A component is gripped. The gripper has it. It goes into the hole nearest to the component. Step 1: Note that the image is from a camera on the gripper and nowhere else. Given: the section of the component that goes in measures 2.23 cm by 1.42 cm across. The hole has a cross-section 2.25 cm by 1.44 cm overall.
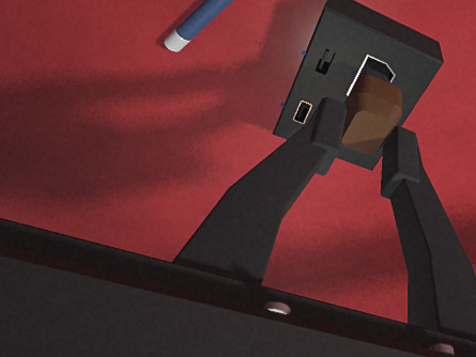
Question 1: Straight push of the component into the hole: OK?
Yes. It's lined up and straight, so push it straight in.
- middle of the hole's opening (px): (372, 82)
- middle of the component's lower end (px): (371, 93)
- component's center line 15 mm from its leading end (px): (368, 112)

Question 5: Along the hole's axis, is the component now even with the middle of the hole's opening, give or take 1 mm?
no
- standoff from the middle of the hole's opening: 9.1 mm
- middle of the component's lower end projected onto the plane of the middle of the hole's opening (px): (372, 82)
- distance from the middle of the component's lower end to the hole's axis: 0.1 mm
